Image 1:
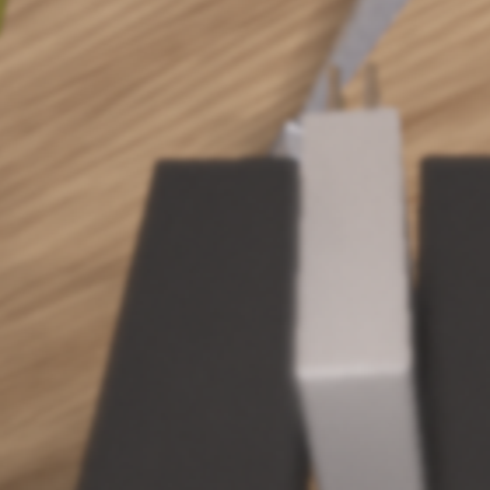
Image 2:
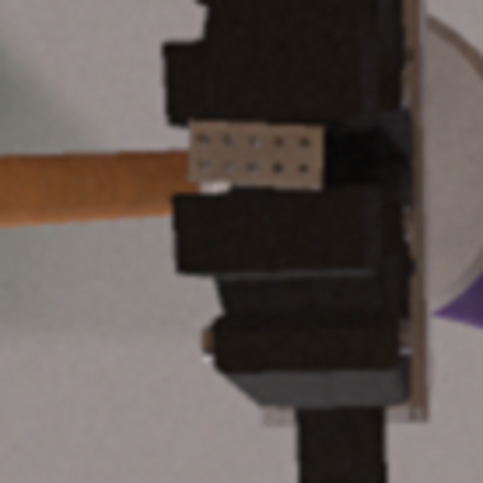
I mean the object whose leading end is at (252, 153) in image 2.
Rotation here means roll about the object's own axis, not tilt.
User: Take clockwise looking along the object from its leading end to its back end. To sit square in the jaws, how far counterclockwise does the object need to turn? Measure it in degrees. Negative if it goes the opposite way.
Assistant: 5
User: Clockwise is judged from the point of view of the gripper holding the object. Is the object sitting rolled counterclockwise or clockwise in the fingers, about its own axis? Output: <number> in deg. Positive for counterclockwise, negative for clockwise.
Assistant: 5
